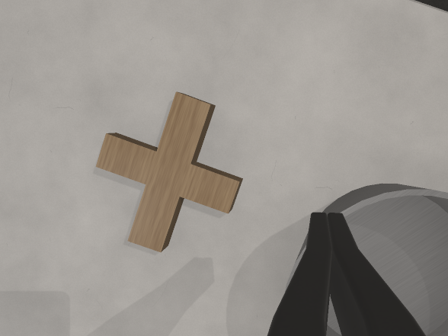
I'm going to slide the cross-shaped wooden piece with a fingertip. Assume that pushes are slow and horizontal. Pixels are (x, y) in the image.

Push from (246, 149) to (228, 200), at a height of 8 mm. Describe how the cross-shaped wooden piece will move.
It slides, and turns clockwise by about 25° (seen from above).

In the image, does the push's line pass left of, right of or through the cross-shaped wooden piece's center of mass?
Right of it

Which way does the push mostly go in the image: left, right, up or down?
down
